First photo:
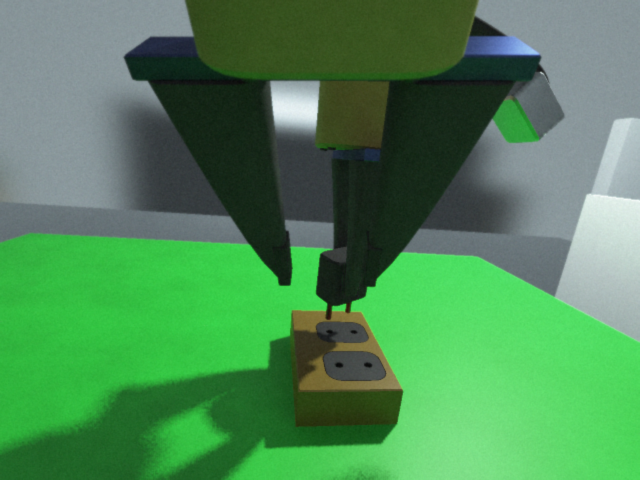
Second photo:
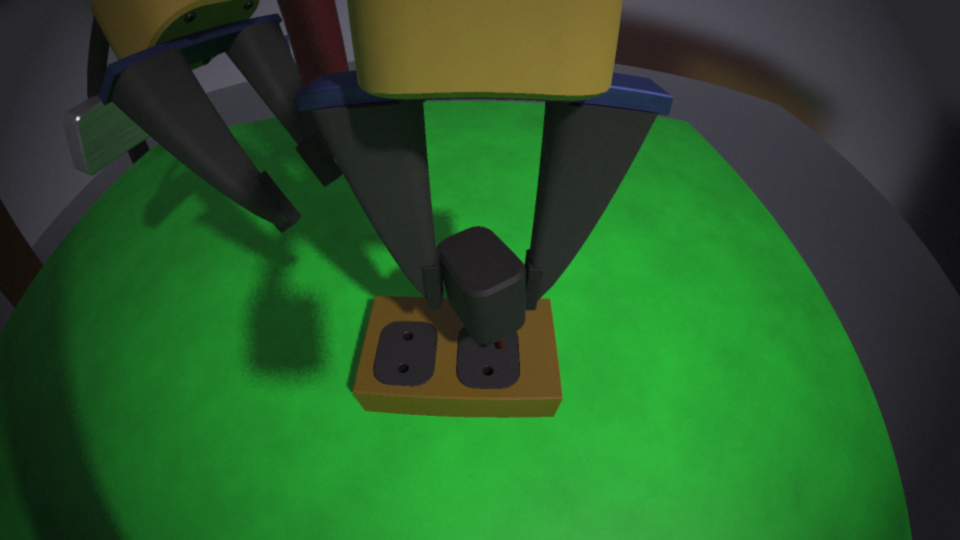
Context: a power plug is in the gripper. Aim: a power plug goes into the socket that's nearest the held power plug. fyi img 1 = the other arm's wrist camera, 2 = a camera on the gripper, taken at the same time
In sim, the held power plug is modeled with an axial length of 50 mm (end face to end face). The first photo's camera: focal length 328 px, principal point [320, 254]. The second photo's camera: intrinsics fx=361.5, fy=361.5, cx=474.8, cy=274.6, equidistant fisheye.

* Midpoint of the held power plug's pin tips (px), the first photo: [338, 315]
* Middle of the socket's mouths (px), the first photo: [341, 331]
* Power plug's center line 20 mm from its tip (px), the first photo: [341, 291]
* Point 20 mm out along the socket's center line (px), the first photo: [344, 307]
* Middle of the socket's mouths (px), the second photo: [488, 353]
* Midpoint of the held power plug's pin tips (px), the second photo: [488, 331]
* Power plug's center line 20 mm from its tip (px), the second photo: [485, 305]
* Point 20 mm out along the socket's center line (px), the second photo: [489, 331]
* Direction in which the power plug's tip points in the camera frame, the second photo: [0.11, 0.68, 0.72]
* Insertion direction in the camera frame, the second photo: [0.01, 0.69, 0.73]
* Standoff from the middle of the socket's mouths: 13.5 mm
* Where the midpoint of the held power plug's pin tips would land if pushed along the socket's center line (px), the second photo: [488, 346]
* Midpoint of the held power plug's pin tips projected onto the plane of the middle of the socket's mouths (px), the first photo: [336, 331]
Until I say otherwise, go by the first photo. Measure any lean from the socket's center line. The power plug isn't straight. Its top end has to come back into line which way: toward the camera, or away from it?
away
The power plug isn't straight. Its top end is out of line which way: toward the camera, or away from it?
toward
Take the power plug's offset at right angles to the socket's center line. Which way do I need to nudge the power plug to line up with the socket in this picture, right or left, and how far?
Right, 4.1 mm
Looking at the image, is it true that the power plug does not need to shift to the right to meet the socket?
No
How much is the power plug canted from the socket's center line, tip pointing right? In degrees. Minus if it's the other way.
-1.4
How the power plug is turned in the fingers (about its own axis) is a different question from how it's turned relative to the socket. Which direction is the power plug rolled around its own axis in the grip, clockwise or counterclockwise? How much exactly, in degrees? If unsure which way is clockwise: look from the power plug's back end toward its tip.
Counterclockwise, 30.4°
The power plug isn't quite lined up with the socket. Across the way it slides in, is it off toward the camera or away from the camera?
toward
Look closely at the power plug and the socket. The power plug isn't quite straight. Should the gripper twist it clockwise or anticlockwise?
clockwise
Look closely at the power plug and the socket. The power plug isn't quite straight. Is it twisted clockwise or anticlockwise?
anticlockwise
